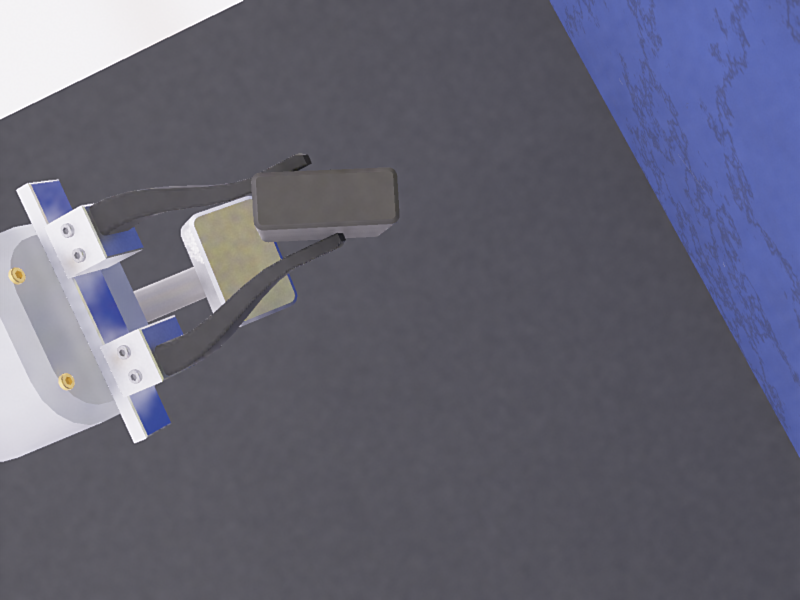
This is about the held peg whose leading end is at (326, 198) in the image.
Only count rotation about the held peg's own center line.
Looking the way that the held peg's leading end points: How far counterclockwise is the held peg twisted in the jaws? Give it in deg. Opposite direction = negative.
20.7

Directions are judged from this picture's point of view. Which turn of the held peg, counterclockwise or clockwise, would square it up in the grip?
counterclockwise

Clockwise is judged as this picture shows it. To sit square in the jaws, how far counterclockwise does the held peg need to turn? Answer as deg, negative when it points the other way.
20.7
